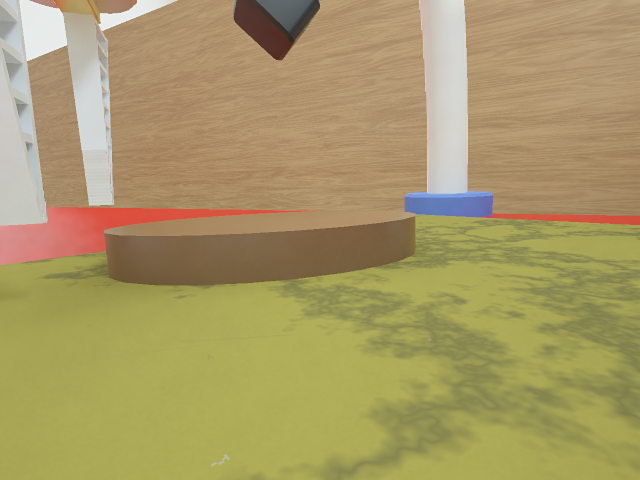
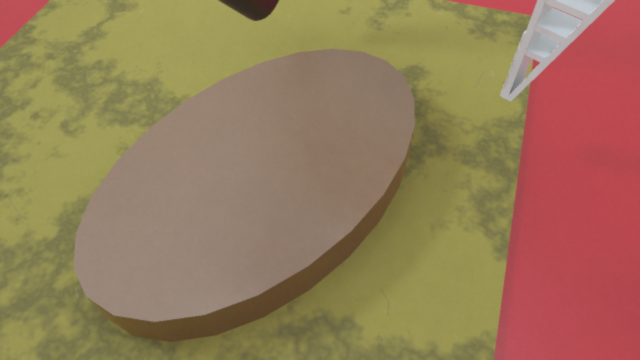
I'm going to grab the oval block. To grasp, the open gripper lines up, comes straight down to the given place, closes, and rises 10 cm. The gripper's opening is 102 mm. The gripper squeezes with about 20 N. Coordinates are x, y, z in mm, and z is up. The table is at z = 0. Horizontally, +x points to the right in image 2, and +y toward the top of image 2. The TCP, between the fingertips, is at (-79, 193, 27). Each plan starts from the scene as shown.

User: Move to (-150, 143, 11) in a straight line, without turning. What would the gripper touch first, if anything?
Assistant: The oval block

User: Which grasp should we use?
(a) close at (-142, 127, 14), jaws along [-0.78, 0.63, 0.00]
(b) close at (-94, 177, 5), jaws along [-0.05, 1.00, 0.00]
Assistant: (a)
